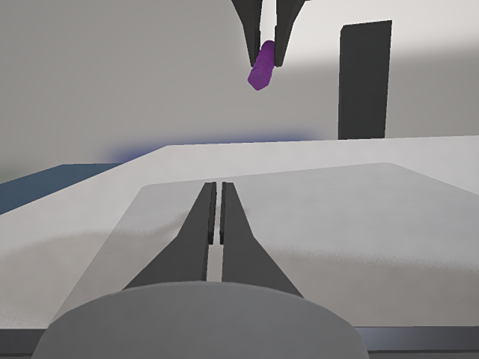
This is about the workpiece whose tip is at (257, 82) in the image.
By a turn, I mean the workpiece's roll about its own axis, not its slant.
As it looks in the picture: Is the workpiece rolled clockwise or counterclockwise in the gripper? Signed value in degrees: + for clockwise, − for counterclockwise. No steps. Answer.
-26

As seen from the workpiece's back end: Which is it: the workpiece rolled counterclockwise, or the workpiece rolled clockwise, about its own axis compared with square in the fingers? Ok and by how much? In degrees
clockwise, 26 degrees

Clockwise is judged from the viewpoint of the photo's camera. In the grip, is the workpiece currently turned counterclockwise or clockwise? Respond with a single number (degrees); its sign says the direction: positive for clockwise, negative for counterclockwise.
-26
